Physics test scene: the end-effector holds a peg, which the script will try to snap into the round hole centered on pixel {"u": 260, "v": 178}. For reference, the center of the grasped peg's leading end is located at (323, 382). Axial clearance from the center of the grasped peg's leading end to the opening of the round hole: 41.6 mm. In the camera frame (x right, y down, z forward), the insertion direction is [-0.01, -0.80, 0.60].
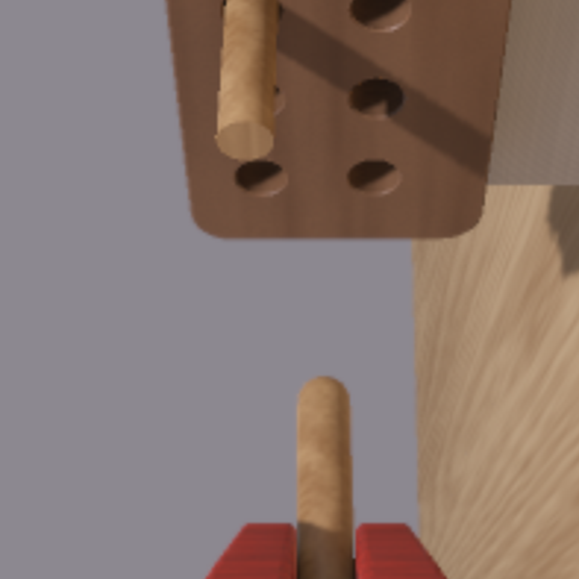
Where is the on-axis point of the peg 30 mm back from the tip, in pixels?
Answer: (325, 552)
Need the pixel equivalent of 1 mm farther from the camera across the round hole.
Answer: 3.9
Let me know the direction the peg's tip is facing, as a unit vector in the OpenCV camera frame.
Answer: [-0.01, -0.70, 0.71]
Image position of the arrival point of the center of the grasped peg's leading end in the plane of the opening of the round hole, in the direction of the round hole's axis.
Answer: (322, 170)
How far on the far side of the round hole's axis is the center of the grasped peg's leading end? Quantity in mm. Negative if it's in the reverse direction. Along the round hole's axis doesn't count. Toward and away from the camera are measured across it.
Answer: -2.4
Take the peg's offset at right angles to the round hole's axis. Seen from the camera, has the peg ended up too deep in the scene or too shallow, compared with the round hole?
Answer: Too shallow
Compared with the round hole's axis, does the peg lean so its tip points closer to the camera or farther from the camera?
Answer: farther
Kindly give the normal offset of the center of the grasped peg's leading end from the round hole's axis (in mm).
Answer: 10.6 mm
